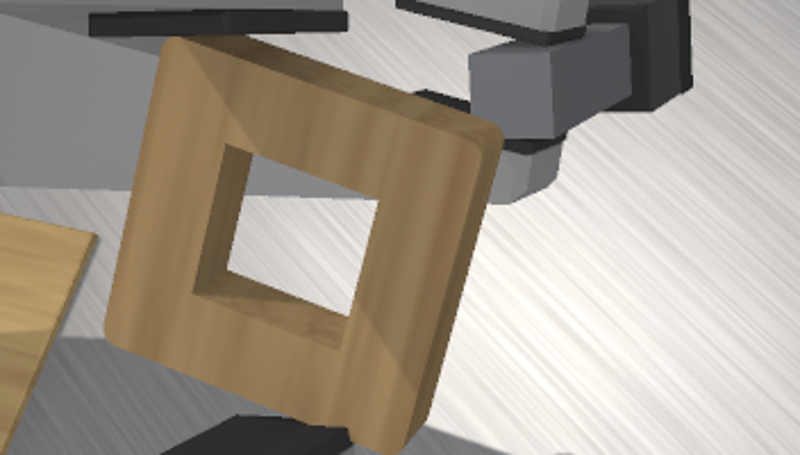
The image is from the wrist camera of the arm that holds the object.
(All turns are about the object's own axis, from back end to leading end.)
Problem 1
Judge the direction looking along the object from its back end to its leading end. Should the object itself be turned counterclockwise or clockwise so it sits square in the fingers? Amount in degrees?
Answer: Counterclockwise, 20°
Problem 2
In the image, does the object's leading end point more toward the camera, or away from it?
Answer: Away
